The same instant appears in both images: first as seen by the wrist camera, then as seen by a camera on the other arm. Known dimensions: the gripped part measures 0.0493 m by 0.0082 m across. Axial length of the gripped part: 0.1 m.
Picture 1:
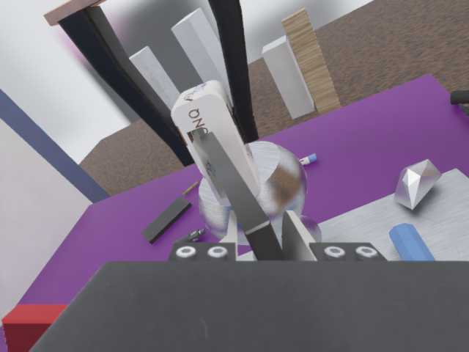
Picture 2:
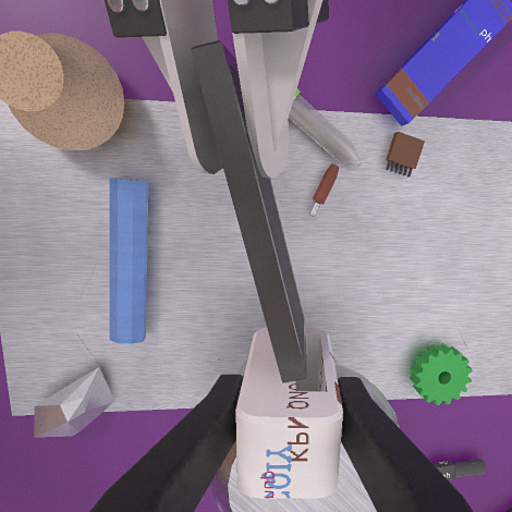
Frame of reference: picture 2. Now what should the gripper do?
Swing the gripped part's rear end 15° right, pivoting on its tip. Shift the gripped part 5.2 mm right and 3.5 mm closer to the camera. Then push it straight in.
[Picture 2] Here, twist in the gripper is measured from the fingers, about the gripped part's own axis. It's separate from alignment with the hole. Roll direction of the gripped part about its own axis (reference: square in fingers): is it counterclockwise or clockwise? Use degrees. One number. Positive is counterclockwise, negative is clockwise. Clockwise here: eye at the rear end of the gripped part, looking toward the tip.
22
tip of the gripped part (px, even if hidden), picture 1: (221, 168)
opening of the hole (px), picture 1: (212, 165)
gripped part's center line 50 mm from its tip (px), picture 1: (242, 207)
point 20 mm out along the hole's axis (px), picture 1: (209, 182)
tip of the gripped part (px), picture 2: (295, 350)
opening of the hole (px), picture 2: (309, 358)
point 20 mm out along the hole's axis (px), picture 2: (311, 307)
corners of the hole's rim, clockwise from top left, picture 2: (296, 333), (320, 334), (327, 391), (295, 391)
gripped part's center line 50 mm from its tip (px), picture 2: (262, 220)
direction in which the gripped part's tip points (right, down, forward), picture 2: [0.21, 0.92, 0.34]
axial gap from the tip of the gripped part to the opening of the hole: 1.5 mm
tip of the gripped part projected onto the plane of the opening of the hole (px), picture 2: (295, 354)
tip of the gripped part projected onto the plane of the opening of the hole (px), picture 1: (221, 167)
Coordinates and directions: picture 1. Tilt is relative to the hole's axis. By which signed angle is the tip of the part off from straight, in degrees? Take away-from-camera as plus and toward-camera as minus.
+8°
